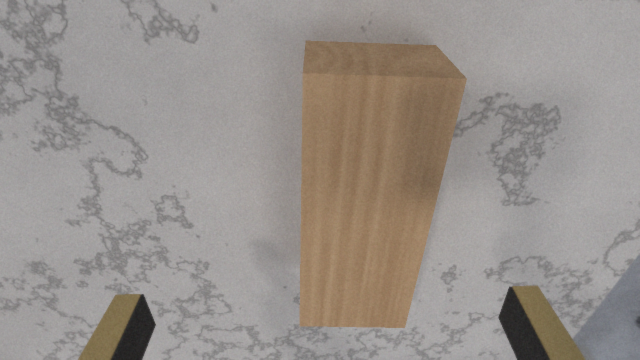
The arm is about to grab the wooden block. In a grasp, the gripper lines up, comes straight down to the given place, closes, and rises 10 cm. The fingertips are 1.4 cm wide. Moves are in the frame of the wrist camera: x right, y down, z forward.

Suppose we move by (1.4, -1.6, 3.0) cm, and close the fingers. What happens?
The fingers miss it, and close on air.

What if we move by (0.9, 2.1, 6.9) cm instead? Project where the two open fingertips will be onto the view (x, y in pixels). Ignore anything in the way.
(233, 307) and (453, 302)

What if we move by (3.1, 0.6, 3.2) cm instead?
(271, 298) and (547, 292)

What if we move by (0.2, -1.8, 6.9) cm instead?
(217, 222) and (437, 217)

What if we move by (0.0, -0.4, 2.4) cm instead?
(179, 275) and (471, 269)
